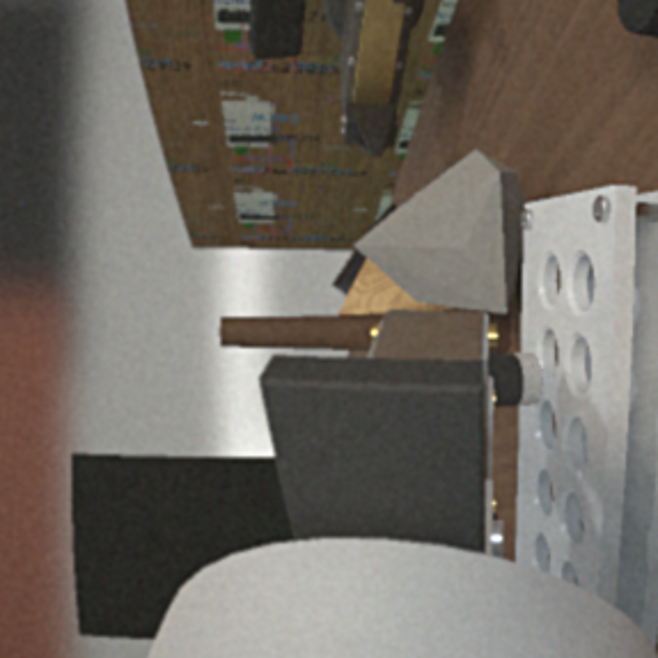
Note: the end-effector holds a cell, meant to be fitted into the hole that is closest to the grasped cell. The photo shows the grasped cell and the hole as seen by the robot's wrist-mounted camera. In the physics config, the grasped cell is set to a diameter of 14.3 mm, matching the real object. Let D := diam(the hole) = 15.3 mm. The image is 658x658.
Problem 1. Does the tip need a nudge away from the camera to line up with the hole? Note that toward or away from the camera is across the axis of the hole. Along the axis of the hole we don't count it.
No

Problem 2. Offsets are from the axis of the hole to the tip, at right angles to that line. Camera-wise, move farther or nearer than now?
Nearer

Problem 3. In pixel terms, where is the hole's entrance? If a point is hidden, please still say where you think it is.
[577, 365]

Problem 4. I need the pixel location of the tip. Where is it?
[533, 378]

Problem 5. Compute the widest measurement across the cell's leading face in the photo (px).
52 px

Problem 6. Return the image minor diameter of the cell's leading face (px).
20 px

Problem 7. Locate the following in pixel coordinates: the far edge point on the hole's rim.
[566, 366]

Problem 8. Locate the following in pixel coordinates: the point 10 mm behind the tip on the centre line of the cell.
[498, 380]

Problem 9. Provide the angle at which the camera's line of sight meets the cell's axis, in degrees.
67.6°

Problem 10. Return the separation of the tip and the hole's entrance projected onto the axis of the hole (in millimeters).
11.1 mm

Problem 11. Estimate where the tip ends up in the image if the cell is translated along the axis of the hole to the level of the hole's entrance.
[570, 377]
